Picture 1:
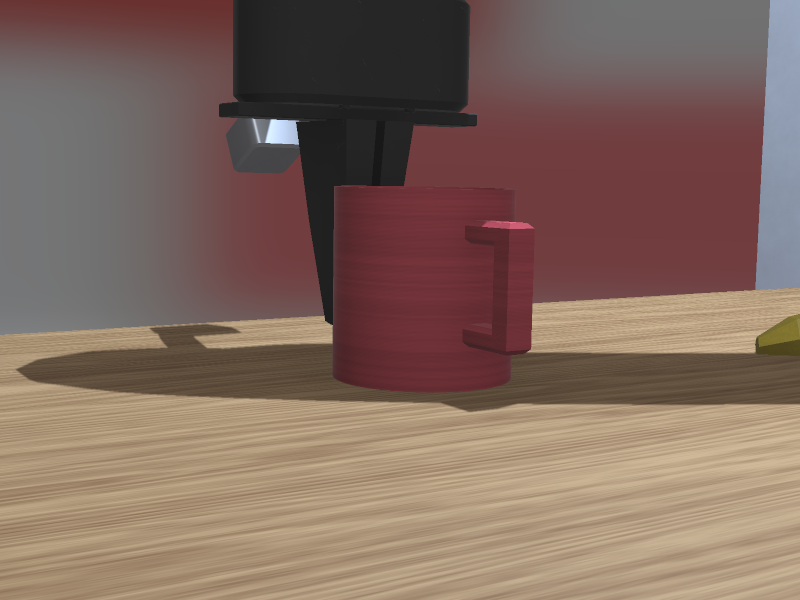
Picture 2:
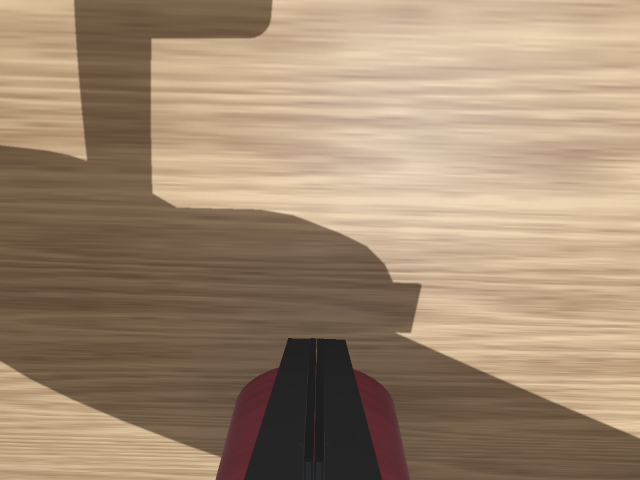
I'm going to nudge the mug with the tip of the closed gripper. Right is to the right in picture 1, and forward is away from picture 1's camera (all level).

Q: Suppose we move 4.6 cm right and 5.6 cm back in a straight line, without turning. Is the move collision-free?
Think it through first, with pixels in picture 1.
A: Path of the gripper's tip: [351, 325] to [454, 344]
Height above the table: 1.4 cm to 1.4 cm
After 0.3 cm, a finger hits the mug at [374, 185].
Answer: No.
